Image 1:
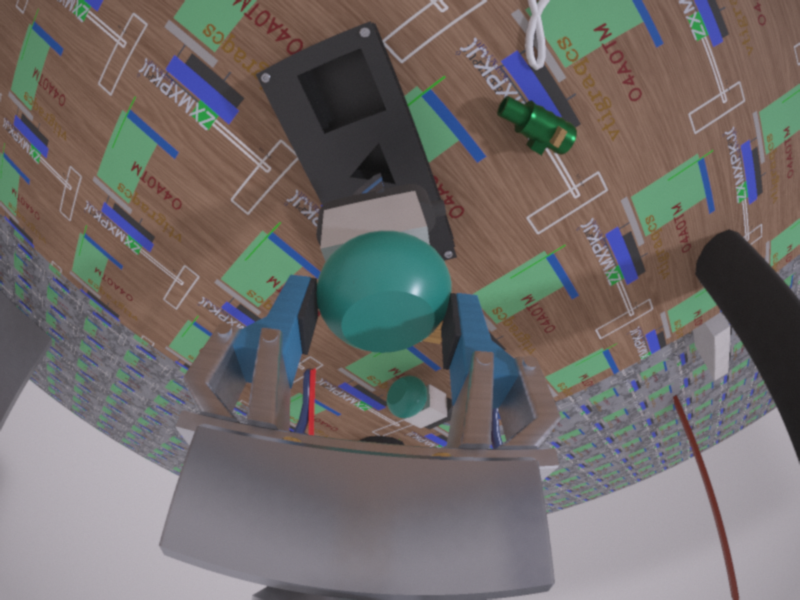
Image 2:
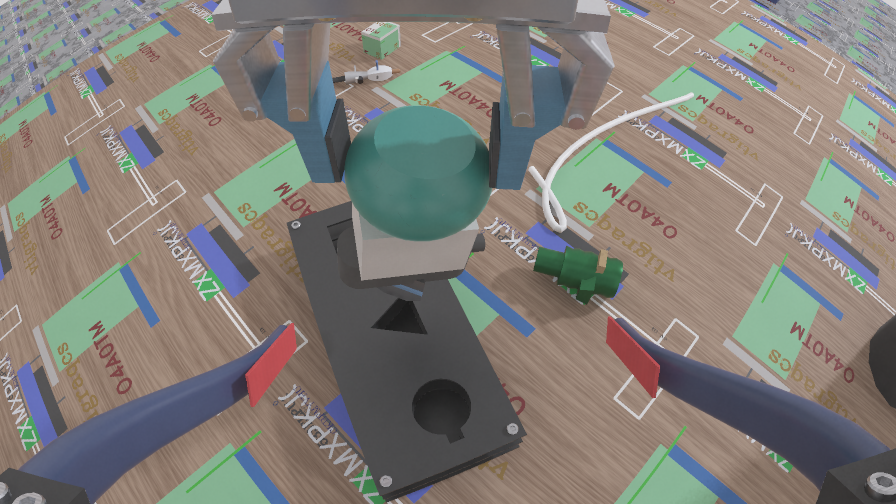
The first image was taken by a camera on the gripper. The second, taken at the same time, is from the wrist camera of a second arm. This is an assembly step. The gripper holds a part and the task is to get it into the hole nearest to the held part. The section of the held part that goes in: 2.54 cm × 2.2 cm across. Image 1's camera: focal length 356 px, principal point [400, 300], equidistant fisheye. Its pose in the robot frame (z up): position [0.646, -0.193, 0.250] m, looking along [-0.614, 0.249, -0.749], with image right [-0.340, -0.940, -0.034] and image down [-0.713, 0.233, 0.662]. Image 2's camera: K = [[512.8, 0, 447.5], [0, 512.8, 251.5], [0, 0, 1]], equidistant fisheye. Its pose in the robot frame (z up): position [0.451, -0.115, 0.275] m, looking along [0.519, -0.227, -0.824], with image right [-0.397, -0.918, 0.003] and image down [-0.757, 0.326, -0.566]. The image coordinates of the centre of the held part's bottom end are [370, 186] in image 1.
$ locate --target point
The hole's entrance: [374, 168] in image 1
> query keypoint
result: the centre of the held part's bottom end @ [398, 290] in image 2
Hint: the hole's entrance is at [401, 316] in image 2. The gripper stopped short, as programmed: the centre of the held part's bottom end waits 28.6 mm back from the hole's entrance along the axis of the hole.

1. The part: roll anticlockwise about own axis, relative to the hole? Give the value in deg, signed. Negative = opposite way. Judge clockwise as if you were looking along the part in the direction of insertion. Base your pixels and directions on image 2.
-11

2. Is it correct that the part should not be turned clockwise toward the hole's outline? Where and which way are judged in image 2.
Yes

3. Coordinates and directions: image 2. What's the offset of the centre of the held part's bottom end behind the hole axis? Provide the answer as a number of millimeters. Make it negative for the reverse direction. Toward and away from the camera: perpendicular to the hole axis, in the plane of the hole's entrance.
-1

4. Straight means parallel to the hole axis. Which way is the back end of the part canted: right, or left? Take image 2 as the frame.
It's canted right.

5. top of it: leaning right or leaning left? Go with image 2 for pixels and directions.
right

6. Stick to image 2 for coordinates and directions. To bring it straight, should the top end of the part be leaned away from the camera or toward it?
Lean it 5 degrees away from the camera.
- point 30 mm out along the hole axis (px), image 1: [369, 186]
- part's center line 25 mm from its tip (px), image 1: [373, 207]
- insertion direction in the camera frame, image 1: [0.03, -0.66, 0.75]
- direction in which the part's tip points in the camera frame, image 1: [-0.12, -0.70, 0.70]
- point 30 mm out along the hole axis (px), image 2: [397, 288]
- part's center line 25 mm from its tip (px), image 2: [402, 265]
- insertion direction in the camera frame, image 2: [0.00, 0.57, 0.82]
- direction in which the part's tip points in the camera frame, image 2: [-0.16, 0.52, 0.84]
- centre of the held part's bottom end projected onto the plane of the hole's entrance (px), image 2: [402, 317]
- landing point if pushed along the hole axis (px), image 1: [375, 169]
